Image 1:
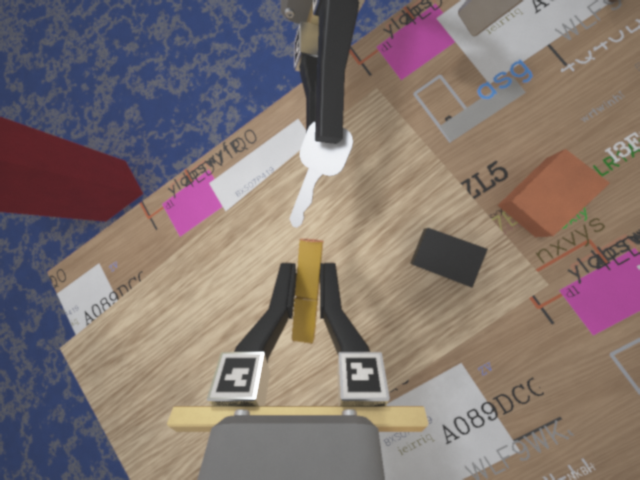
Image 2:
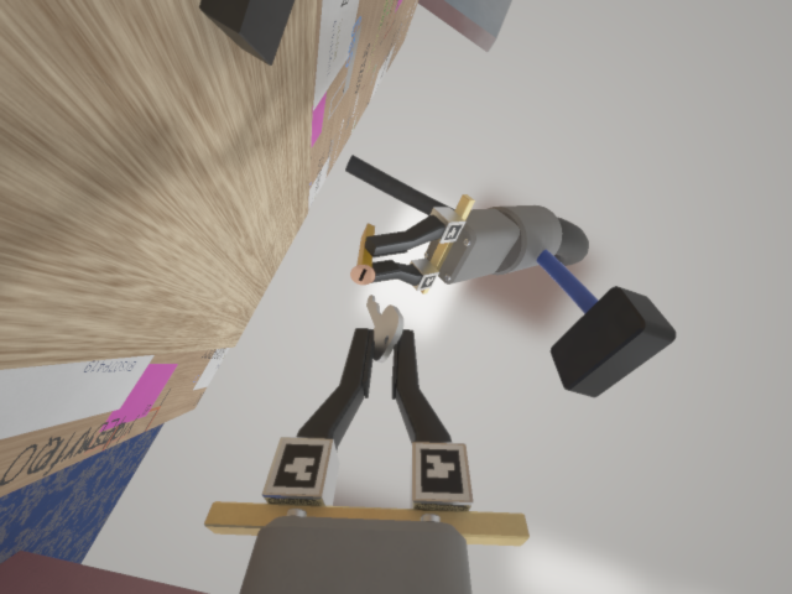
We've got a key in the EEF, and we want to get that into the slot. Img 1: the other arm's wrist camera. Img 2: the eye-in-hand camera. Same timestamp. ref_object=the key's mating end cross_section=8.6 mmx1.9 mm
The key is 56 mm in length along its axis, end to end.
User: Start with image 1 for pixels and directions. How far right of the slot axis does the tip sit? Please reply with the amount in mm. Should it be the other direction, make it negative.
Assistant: -10
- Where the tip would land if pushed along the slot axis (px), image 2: (370, 290)

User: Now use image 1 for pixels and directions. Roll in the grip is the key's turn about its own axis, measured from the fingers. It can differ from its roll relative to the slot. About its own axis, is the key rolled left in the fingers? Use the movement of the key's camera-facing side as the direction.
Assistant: Yes

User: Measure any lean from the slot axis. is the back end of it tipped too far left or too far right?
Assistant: right

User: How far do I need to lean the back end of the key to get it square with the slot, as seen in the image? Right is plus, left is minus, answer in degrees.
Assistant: -17°
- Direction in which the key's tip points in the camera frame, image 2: [-0.26, -0.35, 0.90]
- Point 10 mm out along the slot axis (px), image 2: (361, 284)

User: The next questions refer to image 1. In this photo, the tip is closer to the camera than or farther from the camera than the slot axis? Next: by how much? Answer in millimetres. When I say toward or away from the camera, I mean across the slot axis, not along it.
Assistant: 7 mm closer

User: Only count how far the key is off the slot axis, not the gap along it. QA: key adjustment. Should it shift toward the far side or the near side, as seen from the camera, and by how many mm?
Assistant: Far side, 7 mm
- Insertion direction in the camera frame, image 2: [-0.03, -0.58, 0.81]
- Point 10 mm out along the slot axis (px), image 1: (313, 223)
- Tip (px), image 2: (369, 297)
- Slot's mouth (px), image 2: (362, 275)
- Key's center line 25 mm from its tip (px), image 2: (378, 315)

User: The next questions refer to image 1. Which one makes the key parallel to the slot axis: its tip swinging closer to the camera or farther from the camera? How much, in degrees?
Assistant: 10° closer

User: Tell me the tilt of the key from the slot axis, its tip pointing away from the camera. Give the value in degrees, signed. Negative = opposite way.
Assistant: +10
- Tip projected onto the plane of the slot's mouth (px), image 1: (294, 240)
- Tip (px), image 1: (295, 226)
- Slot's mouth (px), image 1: (311, 240)
